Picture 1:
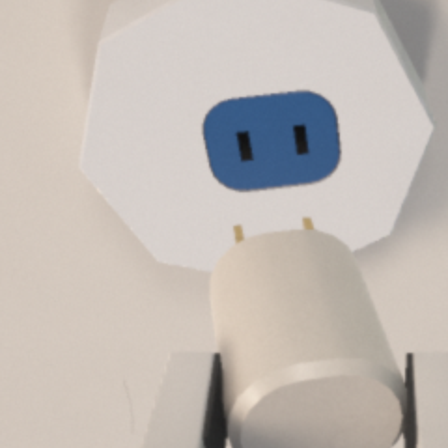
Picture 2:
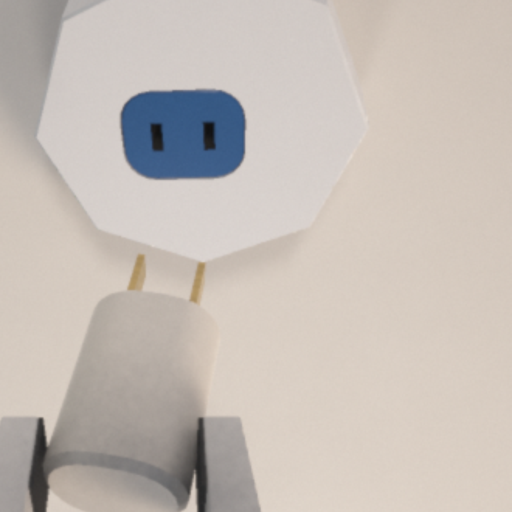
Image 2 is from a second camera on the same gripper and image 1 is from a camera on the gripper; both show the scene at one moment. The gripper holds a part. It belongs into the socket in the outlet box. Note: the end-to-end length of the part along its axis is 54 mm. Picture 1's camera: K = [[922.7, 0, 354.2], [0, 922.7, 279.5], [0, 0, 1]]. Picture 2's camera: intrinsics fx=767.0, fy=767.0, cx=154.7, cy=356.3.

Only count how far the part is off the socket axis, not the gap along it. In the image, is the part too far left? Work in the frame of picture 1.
Yes
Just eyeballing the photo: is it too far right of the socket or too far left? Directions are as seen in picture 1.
It's too far left.
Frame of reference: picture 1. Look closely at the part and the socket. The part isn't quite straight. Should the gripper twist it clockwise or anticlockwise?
anticlockwise
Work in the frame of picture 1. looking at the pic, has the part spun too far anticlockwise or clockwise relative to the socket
clockwise
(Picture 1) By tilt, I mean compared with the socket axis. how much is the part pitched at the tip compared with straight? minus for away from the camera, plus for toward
-6°
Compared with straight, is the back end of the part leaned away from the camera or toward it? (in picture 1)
Toward the camera
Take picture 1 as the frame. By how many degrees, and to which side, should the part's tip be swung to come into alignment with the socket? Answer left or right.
6 degrees, right
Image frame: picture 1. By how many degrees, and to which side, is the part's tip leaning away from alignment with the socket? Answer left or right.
6 degrees, left
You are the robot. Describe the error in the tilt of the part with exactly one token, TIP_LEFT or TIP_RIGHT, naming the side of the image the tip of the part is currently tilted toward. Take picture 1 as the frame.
TIP_LEFT
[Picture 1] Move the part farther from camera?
Yes
